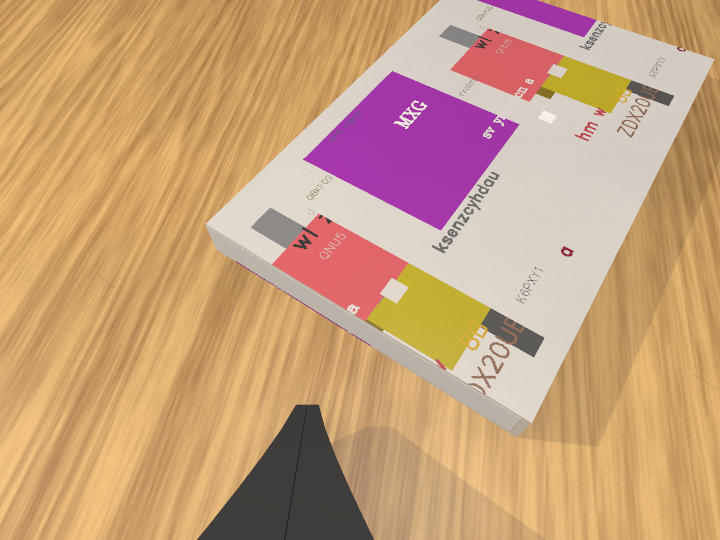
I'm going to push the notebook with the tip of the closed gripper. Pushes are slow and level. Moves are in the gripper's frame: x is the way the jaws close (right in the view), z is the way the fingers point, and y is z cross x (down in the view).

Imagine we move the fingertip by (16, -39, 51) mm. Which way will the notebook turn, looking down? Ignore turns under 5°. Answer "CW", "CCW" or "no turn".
CW

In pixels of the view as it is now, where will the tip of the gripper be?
(375, 192)

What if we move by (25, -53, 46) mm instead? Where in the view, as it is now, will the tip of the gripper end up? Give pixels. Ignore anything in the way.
(407, 143)
